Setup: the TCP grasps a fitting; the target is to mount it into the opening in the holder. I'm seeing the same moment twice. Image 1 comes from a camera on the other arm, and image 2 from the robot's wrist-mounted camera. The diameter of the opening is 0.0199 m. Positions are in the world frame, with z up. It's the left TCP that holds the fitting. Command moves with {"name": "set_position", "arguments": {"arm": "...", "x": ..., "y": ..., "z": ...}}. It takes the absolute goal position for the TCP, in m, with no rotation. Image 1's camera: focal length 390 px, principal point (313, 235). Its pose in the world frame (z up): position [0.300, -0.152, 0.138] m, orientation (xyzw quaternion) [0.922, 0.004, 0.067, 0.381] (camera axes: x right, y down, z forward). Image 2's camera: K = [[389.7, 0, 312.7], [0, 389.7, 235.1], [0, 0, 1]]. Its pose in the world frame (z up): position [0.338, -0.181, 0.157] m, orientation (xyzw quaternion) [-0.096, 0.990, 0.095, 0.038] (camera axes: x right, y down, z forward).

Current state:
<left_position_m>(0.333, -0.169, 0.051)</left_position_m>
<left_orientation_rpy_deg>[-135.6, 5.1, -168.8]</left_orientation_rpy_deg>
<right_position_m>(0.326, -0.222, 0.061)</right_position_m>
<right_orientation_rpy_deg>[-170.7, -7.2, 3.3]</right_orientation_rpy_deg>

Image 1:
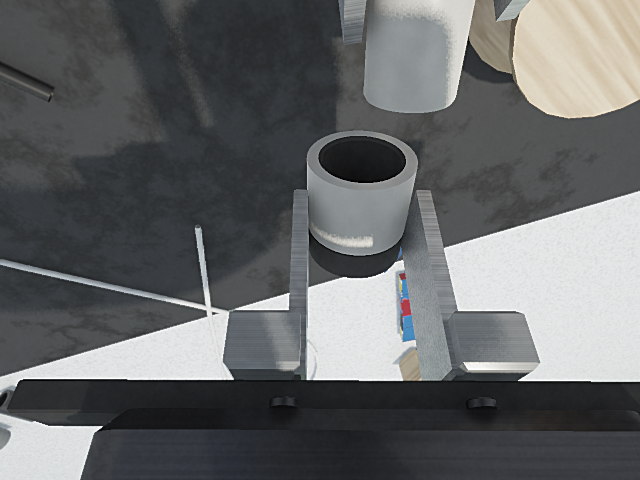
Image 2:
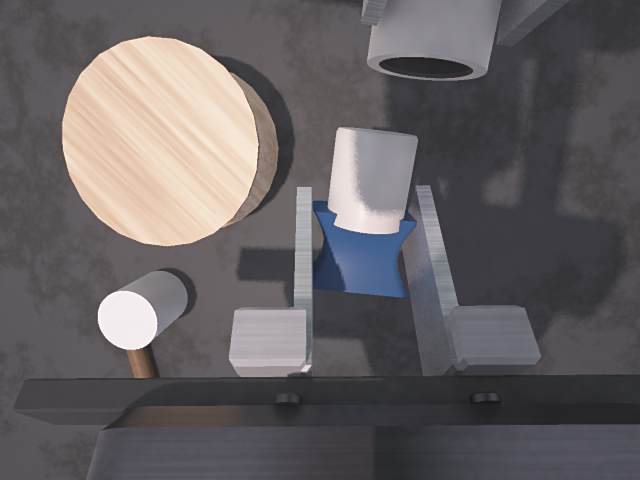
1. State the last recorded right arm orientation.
[-170.7, -7.2, 3.3]
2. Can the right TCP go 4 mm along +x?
{"name": "set_position", "arguments": {"arm": "right", "x": 0.330, "y": -0.222, "z": 0.061}}
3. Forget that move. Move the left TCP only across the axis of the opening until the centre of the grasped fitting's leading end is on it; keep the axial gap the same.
{"name": "set_position", "arguments": {"arm": "left", "x": 0.324, "y": -0.170, "z": 0.049}}
